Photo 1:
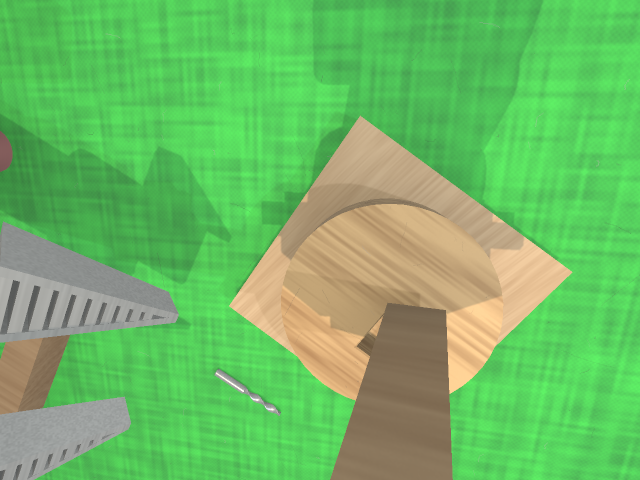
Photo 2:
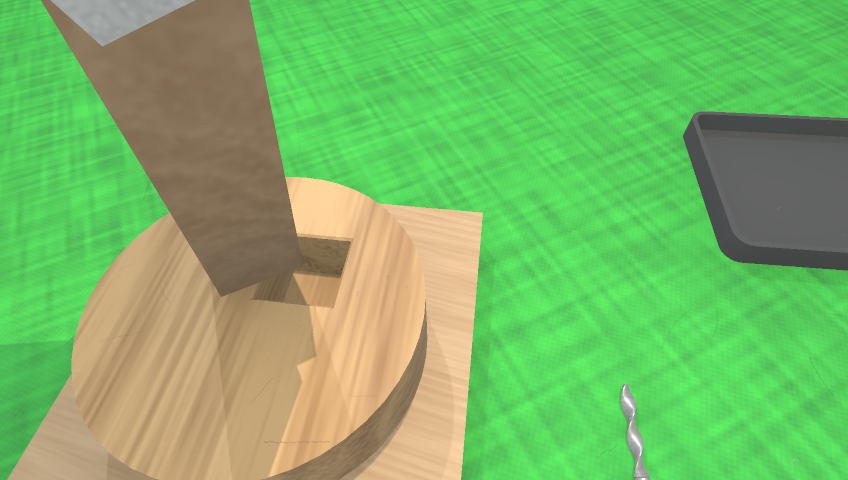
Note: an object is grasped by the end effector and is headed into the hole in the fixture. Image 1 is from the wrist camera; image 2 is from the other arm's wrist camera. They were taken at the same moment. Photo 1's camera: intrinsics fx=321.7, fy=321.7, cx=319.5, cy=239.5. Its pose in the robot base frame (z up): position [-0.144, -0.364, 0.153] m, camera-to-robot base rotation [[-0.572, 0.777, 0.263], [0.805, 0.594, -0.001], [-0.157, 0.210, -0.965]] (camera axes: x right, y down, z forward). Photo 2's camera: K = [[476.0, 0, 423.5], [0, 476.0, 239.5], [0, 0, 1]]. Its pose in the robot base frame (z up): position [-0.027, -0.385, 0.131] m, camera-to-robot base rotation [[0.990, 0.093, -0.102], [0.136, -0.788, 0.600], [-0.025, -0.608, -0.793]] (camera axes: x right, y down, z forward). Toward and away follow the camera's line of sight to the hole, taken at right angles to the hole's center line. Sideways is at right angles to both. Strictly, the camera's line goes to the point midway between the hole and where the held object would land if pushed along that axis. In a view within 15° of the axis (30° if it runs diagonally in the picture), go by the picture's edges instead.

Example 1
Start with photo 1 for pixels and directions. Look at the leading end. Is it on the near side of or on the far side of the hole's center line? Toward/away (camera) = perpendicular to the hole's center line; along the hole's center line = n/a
Near side
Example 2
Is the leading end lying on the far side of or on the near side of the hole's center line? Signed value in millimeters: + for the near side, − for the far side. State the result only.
+11
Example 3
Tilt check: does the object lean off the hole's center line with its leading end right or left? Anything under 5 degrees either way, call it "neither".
Right
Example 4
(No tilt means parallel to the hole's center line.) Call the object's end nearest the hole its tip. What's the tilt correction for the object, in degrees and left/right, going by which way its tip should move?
11° left
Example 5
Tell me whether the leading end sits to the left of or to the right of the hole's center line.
Right
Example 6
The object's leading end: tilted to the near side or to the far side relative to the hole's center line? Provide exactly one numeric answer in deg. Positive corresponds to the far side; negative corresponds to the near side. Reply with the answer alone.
-2
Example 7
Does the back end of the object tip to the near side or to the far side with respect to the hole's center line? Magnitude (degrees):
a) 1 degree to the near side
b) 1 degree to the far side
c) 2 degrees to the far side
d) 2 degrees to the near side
c
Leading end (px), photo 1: (414, 331)
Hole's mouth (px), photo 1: (392, 344)
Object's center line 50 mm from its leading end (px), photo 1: (403, 412)
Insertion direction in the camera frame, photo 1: [0.16, -0.21, 0.96]
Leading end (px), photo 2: (249, 247)
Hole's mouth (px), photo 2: (303, 267)
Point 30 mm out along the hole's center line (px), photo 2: (279, 206)
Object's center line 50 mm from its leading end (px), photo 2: (208, 141)
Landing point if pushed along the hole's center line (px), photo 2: (258, 263)
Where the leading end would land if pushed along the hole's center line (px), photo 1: (412, 322)
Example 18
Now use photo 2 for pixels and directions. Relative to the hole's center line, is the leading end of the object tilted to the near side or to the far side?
Far side
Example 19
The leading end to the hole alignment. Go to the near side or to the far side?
Near side
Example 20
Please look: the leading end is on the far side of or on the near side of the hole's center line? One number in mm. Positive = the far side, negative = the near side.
+9
